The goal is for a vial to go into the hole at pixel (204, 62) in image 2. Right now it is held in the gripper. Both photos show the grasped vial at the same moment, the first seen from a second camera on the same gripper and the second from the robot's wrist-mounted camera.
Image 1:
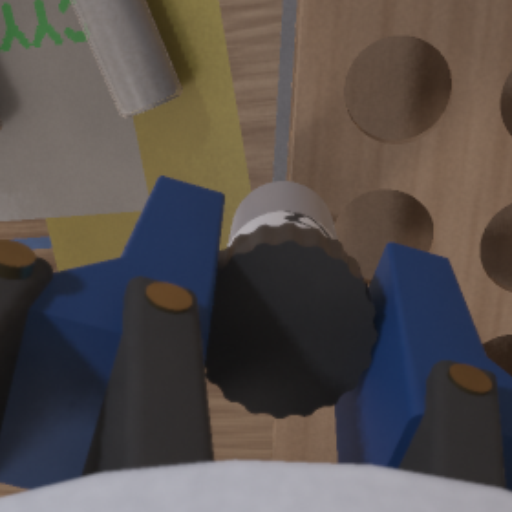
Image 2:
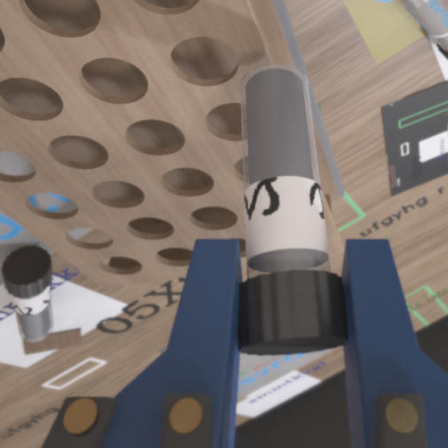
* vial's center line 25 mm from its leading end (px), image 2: (280, 171)
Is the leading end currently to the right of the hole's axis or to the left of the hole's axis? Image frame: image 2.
right
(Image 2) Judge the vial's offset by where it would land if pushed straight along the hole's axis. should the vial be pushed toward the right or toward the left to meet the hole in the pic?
toward the left
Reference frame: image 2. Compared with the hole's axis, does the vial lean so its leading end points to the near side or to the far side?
near side
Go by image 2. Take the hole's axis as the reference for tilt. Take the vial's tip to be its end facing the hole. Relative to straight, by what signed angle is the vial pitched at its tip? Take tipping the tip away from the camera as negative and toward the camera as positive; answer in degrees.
+9°
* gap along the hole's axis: 8.5 mm
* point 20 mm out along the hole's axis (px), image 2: (198, 121)
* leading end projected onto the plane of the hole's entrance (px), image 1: (283, 214)
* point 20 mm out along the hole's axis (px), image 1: (393, 282)
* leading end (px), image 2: (273, 81)
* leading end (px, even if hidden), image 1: (282, 231)
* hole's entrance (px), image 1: (383, 238)
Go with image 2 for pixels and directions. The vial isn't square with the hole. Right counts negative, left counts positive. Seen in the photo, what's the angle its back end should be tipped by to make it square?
3°
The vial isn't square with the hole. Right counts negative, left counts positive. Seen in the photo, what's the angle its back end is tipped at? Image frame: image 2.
-3°
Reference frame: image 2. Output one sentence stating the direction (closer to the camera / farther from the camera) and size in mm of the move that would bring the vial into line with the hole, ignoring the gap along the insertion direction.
Move it 2.8 mm farther from the camera.
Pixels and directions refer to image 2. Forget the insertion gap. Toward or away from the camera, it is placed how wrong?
Too much toward the camera
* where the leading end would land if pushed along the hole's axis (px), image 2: (273, 58)
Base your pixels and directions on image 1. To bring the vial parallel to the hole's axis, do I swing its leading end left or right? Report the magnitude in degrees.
1 degree right
